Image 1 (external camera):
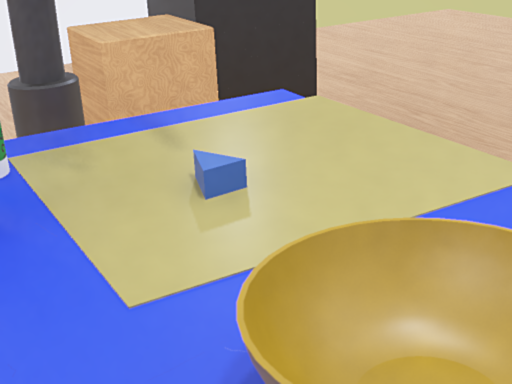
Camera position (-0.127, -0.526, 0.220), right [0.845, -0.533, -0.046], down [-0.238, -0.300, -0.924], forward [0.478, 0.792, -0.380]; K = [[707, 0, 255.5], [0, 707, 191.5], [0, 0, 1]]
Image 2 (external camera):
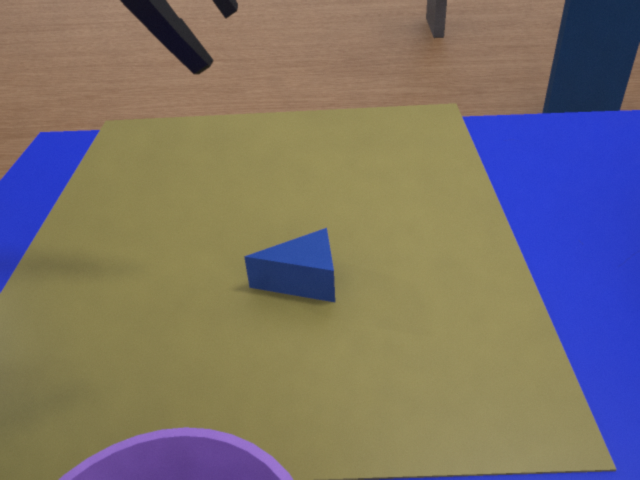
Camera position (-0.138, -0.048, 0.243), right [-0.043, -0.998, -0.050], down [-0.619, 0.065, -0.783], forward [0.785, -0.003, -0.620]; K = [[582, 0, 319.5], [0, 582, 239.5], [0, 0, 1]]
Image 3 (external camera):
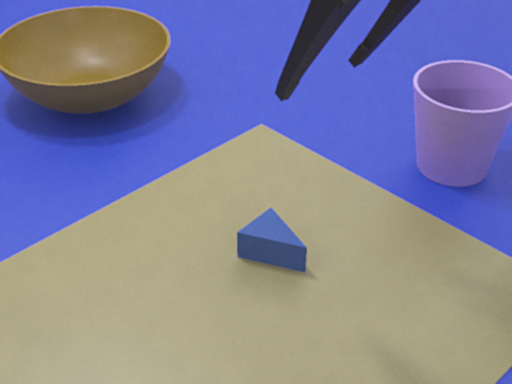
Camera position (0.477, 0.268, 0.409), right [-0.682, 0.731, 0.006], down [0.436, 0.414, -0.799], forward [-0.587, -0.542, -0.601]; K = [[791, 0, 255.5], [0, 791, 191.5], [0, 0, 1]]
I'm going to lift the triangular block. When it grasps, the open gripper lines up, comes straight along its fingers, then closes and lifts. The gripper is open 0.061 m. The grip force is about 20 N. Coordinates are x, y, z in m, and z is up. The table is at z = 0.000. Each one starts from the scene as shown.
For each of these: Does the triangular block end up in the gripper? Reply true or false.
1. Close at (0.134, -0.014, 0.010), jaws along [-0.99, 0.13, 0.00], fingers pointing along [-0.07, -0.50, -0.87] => true
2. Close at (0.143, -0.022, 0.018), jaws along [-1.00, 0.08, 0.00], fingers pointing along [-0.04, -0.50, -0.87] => true
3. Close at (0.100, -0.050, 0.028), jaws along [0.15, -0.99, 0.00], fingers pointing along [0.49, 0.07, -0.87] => false
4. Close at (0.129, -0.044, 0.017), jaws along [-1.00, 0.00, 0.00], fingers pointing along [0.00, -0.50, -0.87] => true
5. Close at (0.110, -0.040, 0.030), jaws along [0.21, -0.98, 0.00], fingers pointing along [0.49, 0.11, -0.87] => false
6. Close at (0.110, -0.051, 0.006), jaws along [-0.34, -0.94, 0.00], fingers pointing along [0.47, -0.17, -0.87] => false
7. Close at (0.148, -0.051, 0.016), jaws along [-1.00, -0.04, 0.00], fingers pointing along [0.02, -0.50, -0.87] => false
